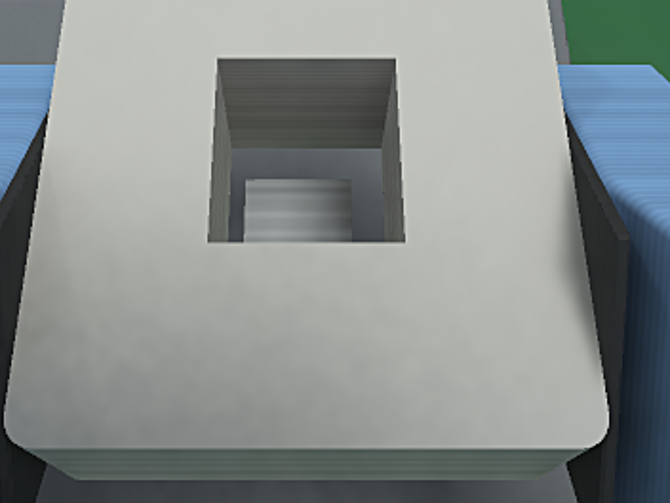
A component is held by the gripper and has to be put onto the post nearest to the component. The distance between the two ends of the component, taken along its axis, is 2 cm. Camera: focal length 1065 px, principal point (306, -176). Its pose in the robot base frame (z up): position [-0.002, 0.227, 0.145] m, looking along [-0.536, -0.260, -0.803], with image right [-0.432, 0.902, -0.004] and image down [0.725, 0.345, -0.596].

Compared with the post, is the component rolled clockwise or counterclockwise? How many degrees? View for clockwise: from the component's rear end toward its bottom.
0.0°
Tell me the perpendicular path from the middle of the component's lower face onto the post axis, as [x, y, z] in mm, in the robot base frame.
[-0.9, -1.3, 0.0]
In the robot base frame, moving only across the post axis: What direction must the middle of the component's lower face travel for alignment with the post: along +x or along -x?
-x
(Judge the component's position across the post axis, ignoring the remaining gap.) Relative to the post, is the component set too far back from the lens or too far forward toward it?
Too far forward toward the lens, 1.4 mm.
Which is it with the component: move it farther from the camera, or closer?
Move it farther from the camera, 1.4 mm.
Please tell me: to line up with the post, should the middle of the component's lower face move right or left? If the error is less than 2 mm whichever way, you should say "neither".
neither
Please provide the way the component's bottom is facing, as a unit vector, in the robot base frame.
[0.00, 0.00, -1.00]
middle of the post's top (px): (298, 233)
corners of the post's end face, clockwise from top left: (245, 179), (350, 179), (353, 291), (242, 291)
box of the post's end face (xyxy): [242, 179, 353, 291]
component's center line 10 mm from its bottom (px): (306, 188)
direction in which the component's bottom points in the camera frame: [0.00, 0.60, 0.80]
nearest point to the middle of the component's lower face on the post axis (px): (297, 209)
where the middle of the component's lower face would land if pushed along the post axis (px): (306, 248)
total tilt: 0.2°
